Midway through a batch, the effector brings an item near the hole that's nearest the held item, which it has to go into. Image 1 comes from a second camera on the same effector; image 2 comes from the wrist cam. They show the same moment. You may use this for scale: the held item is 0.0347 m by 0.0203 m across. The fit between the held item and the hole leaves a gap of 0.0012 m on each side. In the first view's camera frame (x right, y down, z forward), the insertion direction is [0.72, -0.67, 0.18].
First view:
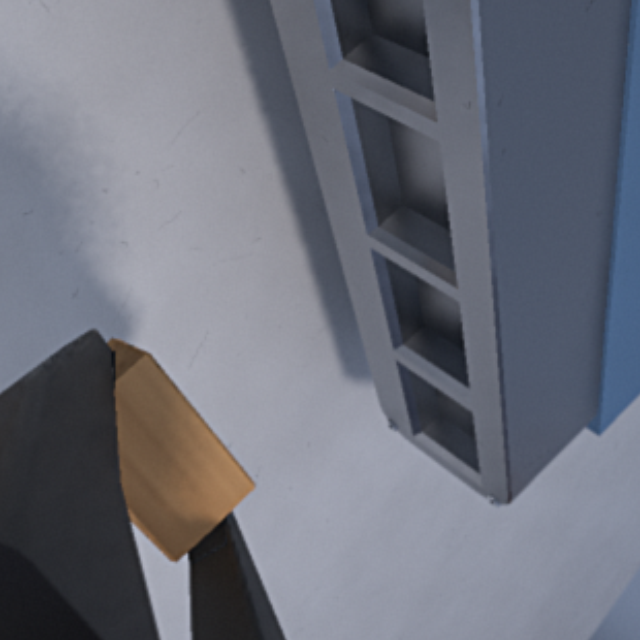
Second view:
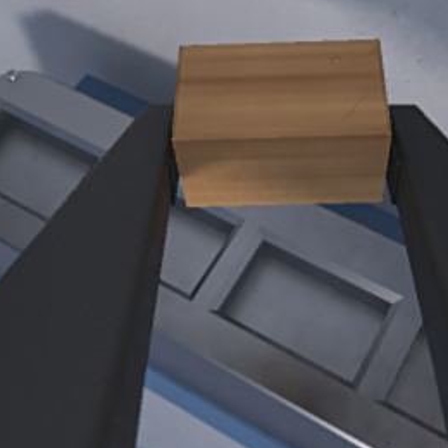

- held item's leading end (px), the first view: (185, 409)
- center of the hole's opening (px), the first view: (398, 194)
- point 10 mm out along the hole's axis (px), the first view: (363, 225)
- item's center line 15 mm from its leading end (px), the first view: (128, 462)
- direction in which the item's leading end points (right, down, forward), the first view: [0.72, -0.67, 0.16]
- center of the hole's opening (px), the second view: (304, 303)
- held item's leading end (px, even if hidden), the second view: (283, 159)
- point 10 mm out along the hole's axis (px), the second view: (305, 286)
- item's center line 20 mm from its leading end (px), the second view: (280, 91)
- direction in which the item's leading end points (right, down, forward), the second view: [0.05, 0.59, 0.80]
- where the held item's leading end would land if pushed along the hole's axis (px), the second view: (286, 294)
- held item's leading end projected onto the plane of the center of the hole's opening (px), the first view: (402, 212)

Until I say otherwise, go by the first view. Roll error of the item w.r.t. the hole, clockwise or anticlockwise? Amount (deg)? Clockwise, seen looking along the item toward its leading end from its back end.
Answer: anticlockwise, 30.2 degrees

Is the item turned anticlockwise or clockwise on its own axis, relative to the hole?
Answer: anticlockwise

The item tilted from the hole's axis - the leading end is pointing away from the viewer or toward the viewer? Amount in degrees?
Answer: toward, 0.8 degrees

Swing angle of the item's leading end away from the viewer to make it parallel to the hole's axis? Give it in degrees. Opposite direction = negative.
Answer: +0.8

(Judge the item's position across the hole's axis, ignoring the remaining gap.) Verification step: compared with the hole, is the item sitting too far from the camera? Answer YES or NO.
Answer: YES

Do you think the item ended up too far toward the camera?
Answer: No

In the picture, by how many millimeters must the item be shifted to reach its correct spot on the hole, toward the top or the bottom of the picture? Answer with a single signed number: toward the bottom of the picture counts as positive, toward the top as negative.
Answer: -3.2 mm

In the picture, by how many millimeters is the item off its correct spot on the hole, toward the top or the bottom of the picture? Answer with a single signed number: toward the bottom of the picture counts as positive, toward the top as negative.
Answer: +3.2 mm

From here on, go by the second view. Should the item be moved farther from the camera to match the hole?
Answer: No

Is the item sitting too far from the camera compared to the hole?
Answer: Yes
